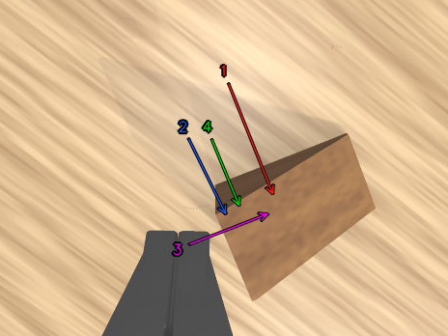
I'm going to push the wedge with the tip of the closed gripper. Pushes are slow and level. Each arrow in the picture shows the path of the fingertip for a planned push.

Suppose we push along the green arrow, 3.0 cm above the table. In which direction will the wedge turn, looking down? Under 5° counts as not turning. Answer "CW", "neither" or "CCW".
CCW

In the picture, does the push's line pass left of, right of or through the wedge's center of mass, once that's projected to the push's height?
Left of it

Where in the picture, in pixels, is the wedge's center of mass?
[280, 212]

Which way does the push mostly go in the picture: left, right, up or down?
down
